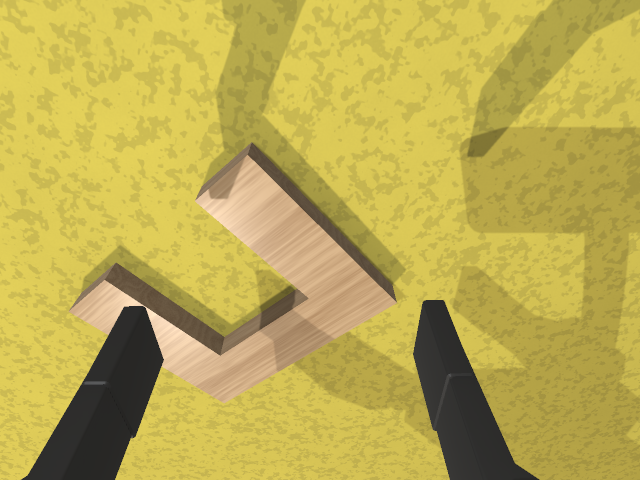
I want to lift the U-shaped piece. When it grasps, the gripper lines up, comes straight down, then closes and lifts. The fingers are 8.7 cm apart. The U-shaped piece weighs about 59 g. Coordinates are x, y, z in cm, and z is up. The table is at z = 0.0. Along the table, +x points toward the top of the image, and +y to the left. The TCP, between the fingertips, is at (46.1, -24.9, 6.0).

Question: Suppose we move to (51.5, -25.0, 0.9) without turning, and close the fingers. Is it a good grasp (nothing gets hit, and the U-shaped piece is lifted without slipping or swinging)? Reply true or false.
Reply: false

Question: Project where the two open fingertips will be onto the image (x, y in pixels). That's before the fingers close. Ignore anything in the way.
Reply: (169, 121) and (410, 117)
